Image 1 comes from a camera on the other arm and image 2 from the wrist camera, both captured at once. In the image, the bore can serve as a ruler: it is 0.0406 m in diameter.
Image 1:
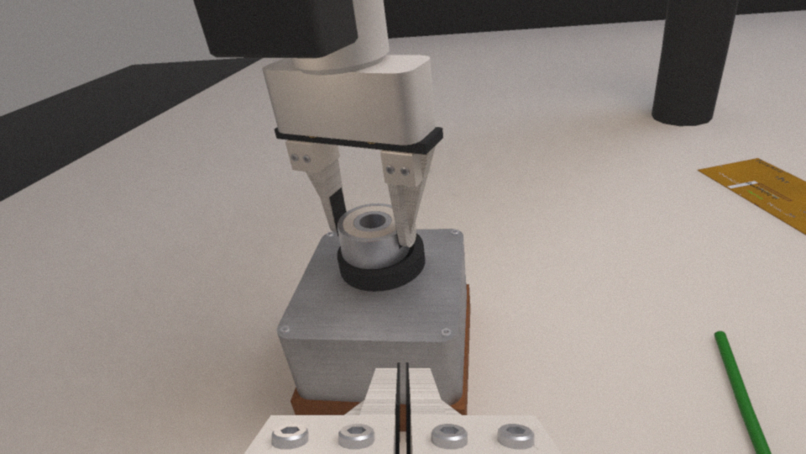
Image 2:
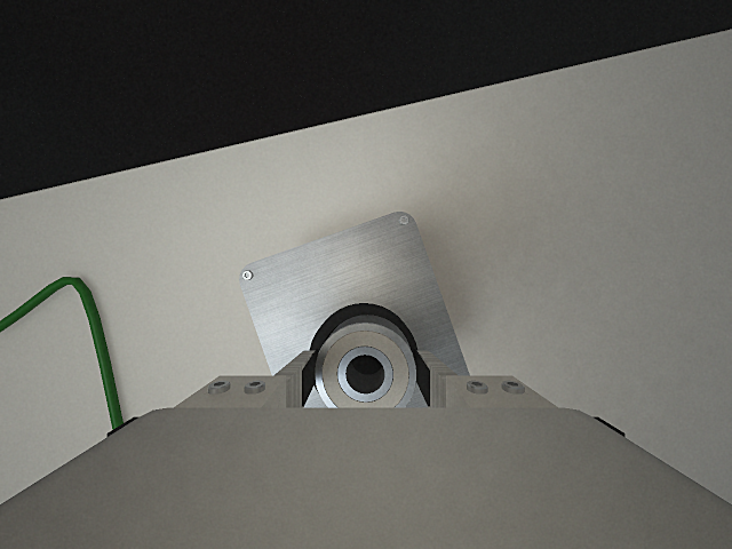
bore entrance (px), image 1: [380, 248]
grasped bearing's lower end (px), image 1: [375, 247]
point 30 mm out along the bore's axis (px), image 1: [372, 203]
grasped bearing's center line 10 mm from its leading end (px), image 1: [374, 233]
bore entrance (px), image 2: [363, 361]
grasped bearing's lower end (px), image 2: [367, 358]
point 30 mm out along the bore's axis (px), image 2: [362, 390]
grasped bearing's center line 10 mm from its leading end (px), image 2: [366, 366]
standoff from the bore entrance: 1.2 mm
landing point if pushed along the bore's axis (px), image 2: [367, 357]
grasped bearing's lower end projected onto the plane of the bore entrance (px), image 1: [375, 249]
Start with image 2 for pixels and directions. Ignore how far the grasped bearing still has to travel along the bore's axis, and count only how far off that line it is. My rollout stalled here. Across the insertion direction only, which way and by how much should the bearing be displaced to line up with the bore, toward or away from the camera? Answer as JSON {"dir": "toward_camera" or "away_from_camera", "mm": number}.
{"dir": "away_from_camera", "mm": 1.9}
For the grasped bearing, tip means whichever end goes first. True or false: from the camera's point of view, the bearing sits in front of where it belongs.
True
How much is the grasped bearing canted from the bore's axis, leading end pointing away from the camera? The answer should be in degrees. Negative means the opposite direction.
-1
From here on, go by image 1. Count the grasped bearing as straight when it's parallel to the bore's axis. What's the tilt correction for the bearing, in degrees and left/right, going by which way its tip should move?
3° right
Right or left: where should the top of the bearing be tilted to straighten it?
left
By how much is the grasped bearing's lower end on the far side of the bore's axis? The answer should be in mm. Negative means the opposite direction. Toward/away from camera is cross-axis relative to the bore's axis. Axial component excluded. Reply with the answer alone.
-0.5
